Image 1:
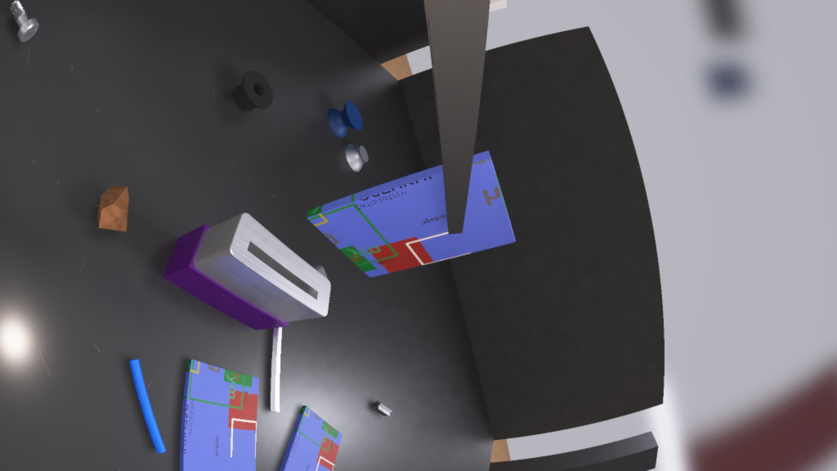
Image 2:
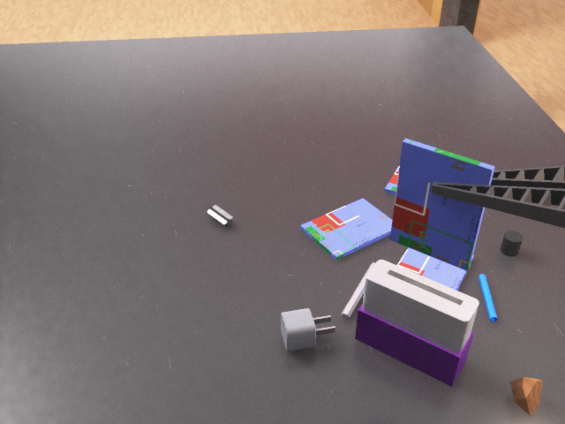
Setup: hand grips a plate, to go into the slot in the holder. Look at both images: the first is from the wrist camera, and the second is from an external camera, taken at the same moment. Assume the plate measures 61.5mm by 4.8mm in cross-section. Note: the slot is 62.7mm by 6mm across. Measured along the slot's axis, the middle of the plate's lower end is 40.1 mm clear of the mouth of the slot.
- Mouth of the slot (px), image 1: [286, 273]
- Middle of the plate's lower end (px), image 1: [341, 247]
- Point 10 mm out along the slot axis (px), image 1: [298, 270]
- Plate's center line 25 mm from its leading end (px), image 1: [383, 236]
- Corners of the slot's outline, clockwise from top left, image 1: [250, 240], [318, 291], [316, 300], [247, 250]
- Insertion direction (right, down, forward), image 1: [-0.92, 0.24, 0.30]
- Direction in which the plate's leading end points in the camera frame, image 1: [-0.92, 0.25, 0.29]
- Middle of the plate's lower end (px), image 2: [428, 253]
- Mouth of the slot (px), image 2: [424, 286]
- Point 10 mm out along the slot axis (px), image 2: [425, 277]
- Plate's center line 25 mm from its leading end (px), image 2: [433, 227]
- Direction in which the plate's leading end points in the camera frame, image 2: [0.01, 0.79, 0.61]
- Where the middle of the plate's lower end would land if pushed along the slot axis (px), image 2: [421, 292]
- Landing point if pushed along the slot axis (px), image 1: [287, 262]
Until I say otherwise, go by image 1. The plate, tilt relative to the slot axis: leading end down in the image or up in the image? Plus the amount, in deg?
1° down
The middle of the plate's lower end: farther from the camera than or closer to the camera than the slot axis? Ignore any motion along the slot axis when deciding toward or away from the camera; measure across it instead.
Farther
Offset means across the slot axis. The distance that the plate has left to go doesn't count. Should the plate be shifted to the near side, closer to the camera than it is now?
Yes
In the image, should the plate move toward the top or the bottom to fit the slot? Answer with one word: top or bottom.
bottom
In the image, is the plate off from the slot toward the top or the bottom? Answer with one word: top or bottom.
top
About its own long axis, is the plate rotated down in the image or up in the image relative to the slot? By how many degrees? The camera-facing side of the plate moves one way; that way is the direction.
0°
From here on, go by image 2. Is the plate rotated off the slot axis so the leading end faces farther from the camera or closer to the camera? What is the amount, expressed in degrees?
1° farther
